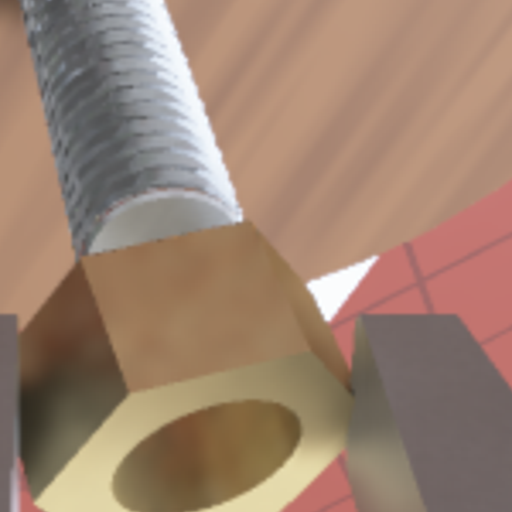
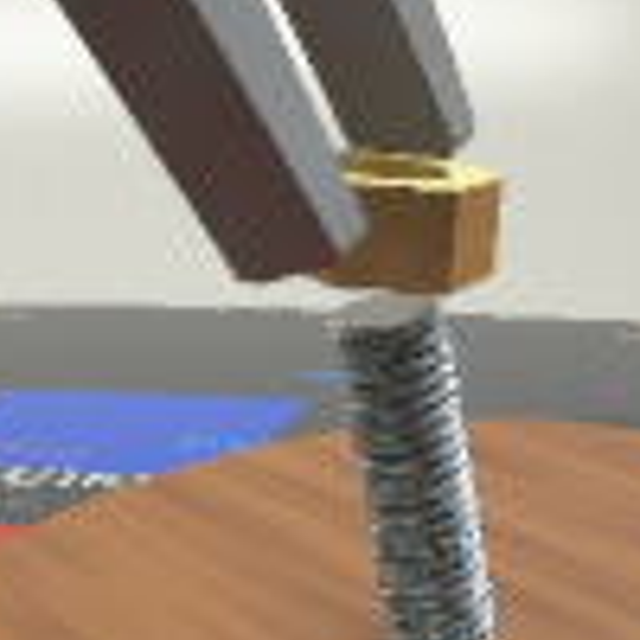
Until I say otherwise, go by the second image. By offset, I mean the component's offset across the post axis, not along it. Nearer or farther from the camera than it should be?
nearer
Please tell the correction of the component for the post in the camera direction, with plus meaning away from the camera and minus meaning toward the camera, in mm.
+2 mm
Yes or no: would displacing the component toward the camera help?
No
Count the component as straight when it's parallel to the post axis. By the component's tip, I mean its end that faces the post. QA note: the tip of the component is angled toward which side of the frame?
Left
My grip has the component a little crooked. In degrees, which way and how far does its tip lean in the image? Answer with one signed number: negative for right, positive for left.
15°
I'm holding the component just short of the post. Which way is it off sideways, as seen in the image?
Right.
